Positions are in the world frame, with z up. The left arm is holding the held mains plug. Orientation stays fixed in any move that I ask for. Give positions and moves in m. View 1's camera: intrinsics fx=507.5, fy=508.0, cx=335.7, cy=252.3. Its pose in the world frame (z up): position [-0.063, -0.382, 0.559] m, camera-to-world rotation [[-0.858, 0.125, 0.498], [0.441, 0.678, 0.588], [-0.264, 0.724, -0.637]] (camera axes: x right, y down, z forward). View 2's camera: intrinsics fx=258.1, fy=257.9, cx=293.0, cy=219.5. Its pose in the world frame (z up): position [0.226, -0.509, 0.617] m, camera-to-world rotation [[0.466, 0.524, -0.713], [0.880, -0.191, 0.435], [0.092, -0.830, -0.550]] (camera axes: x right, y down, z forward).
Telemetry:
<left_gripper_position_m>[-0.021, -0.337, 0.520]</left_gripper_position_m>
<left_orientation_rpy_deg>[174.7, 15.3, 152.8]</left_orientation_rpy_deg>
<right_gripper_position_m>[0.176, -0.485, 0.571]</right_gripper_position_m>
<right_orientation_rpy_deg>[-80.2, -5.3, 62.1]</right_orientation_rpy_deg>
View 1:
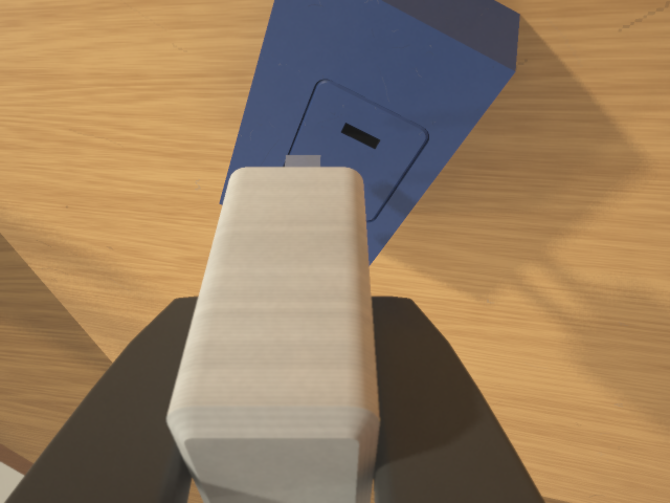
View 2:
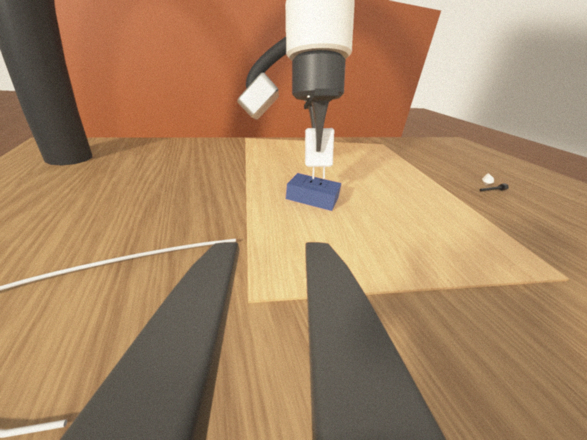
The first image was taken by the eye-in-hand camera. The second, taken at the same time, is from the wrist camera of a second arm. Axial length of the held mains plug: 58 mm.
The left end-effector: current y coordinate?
-0.337
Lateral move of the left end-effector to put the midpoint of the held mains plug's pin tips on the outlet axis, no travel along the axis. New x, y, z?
[-0.027, -0.335, 0.520]
